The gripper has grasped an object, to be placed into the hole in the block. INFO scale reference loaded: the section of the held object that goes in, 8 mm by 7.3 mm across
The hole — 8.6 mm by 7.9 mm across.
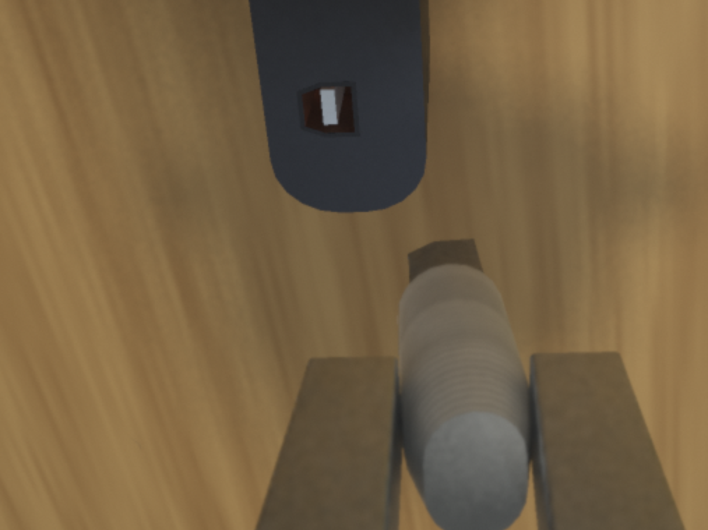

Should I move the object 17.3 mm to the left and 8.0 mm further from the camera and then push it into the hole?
Not yet. Swing the object's tail end 18° further from the camera, pivoting on its tip. Then make that move, and slide it straight in.
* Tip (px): (441, 274)
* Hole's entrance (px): (328, 110)
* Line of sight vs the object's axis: 25°
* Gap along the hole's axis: 43.3 mm
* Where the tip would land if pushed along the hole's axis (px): (443, 79)
